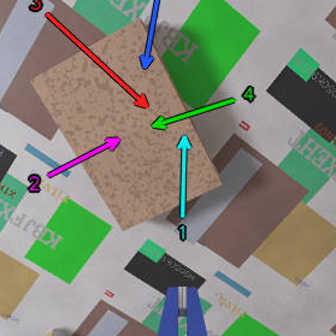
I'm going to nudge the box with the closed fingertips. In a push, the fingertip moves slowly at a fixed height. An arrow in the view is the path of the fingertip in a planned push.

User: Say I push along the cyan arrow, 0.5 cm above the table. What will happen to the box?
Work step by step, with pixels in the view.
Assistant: The push goes from [182, 216] to [184, 137].
In the view, it goes mostly up.
The center of mass is at [132, 131].
The push's line passes right of the center of mass.
Pushing up, right of the center of mass, turns it counterclockwise.
Answer: It slides, and turns counterclockwise by about 25° (seen from above).
